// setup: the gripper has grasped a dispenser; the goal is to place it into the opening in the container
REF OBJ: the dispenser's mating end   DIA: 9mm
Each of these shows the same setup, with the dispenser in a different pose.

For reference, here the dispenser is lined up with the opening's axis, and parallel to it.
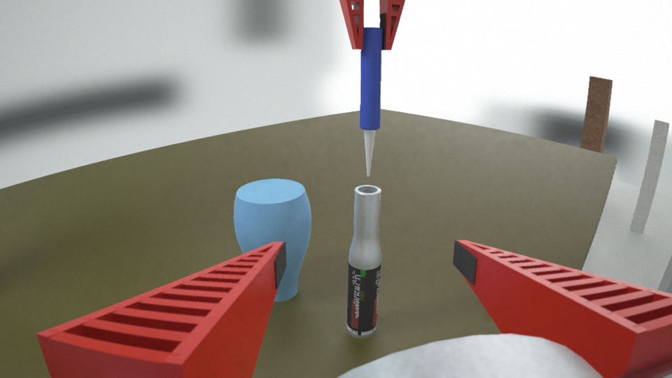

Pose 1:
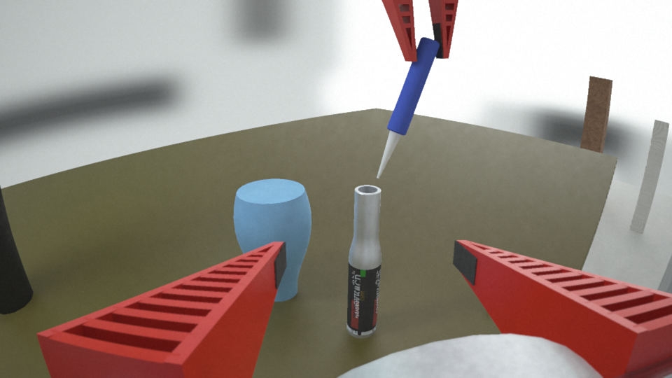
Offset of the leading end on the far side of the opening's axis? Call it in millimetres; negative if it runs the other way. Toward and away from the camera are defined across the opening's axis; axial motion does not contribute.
-3.3
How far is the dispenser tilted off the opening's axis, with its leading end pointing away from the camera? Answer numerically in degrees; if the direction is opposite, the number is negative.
-7
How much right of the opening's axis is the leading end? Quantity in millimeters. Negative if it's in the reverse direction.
7.3

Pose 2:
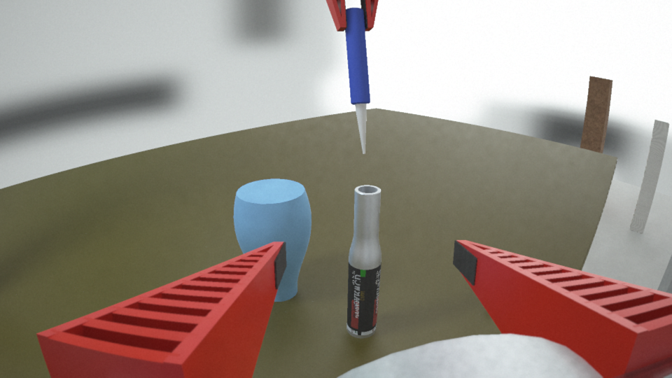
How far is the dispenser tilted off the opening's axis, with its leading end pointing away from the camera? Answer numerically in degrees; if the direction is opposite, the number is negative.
-11
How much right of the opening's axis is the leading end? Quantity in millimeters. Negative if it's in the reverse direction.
-3.7
